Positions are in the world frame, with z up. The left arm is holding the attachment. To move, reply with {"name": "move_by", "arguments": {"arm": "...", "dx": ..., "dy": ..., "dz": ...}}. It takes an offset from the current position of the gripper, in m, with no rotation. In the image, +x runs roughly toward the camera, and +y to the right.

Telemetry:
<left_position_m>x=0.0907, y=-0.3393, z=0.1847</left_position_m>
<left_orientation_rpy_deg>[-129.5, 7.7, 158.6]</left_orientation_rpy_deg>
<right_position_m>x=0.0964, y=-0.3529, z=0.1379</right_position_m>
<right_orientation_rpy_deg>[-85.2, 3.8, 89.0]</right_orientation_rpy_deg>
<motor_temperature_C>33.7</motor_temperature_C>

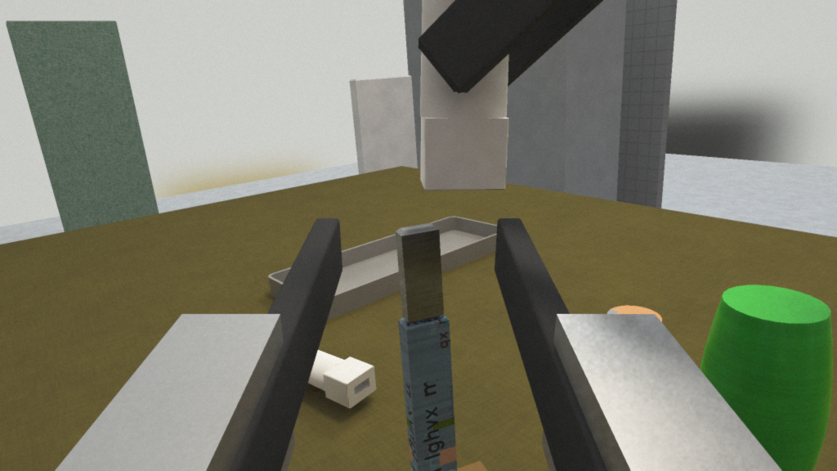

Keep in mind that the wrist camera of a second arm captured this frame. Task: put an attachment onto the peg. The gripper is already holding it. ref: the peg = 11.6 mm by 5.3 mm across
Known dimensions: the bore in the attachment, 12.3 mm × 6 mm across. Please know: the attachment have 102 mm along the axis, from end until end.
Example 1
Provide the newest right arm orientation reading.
[-85.2, 3.8, 89.0]
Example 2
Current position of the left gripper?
x=0.0907, y=-0.3393, z=0.1847
